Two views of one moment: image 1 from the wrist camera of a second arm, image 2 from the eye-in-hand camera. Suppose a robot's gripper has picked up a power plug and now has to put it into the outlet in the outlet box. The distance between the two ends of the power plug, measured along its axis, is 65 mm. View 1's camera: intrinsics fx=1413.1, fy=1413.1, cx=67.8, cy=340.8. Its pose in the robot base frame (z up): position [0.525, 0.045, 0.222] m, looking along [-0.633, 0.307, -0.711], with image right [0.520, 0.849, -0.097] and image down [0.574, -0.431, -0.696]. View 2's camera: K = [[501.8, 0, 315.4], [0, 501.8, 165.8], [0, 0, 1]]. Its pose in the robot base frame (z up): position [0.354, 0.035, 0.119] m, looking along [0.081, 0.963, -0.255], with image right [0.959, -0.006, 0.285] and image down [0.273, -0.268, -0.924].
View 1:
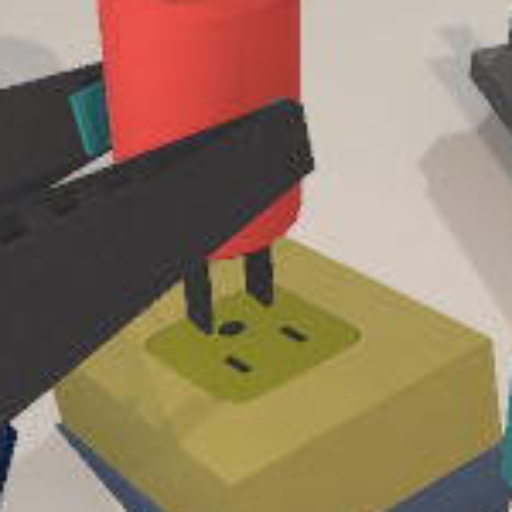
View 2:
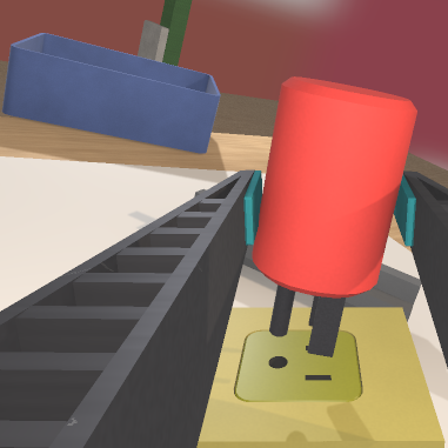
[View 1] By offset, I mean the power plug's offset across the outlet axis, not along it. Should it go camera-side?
No.
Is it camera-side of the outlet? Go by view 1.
Yes.
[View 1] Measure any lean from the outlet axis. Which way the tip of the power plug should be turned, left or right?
It should be turned to the right.
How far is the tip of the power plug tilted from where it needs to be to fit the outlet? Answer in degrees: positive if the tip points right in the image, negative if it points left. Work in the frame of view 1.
-7°
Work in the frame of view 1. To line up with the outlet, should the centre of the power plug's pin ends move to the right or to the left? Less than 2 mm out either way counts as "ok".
Right
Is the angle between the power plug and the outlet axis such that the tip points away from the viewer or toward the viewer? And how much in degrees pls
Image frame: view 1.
8° away
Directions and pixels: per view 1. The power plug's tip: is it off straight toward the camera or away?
Away, by 8°.
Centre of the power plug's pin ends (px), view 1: (213,298)
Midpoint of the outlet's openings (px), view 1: (249,339)
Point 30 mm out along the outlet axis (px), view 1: (219,197)
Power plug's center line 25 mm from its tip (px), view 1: (207,182)
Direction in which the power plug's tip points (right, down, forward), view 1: [0.11, 0.77, 0.63]
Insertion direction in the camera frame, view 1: [0.24, 0.83, 0.50]
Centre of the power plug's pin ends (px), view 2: (300,336)
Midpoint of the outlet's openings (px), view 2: (299,362)
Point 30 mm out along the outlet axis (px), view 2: (298,263)
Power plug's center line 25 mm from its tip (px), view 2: (318,247)
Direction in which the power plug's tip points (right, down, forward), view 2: [-0.19, 0.96, 0.22]
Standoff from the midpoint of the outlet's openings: 12.0 mm
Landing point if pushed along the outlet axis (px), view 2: (300,376)
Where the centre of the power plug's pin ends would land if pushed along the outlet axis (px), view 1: (225,353)
